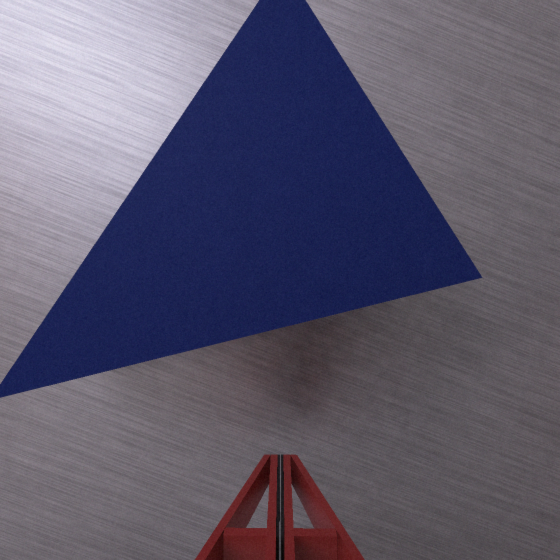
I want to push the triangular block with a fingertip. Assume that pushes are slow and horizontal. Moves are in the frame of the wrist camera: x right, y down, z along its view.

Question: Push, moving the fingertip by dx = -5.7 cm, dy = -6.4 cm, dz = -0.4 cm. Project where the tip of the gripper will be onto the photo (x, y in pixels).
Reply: [29, 196]

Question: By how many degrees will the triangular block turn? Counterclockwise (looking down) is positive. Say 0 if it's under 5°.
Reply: -43
